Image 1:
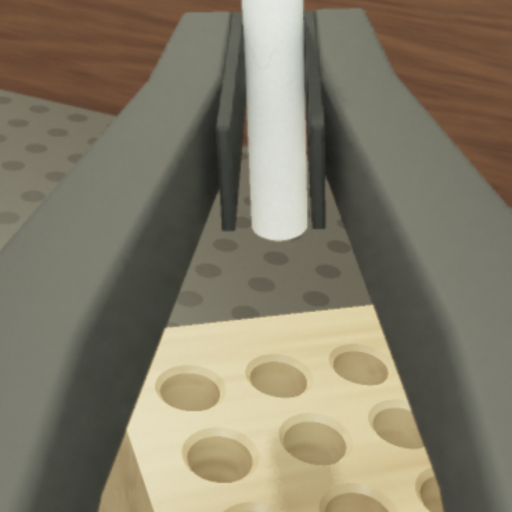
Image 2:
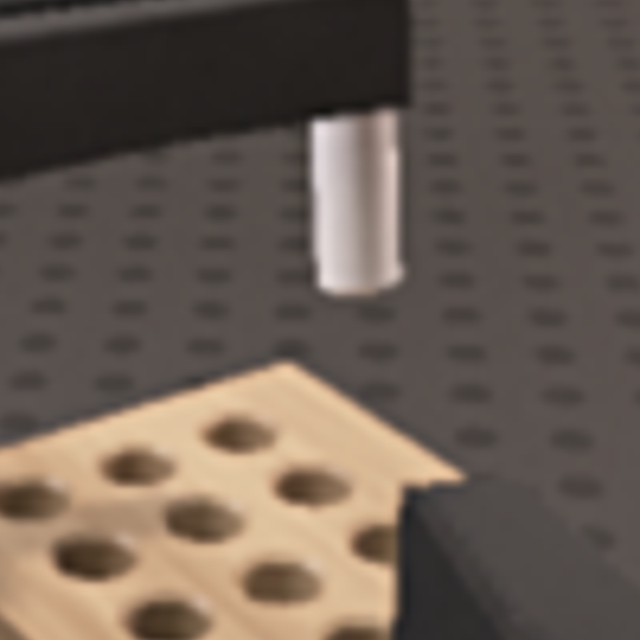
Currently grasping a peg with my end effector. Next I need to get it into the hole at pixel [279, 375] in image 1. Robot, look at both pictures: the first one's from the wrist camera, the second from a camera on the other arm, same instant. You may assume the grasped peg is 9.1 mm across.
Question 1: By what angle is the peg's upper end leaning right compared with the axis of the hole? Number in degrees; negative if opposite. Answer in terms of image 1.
-9
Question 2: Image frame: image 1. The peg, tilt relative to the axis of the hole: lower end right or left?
Right
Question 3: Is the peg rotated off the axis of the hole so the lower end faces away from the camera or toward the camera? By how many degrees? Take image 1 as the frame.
4° away
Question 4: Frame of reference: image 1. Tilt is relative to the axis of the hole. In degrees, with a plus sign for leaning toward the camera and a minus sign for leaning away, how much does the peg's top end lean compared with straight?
+4°
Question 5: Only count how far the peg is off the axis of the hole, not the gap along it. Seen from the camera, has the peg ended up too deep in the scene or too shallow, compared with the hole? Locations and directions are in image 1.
Too deep
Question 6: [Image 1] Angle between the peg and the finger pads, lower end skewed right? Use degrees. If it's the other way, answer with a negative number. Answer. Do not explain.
0
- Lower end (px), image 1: (279, 227)
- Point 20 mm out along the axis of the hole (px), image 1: (295, 270)
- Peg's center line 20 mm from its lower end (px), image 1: (276, 116)
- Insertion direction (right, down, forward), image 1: [-0.13, 0.94, 0.31]
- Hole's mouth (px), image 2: (311, 483)
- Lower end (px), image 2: (359, 284)
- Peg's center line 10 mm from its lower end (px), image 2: (355, 200)
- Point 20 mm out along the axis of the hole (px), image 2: (319, 335)
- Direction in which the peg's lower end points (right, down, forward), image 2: [0.12, 0.91, 0.41]
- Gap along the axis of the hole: 24.6 mm
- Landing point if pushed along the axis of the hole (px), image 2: (347, 466)
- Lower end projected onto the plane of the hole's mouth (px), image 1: (260, 353)
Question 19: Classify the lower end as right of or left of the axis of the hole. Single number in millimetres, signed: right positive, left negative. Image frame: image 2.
4.1
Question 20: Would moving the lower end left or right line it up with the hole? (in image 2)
Left
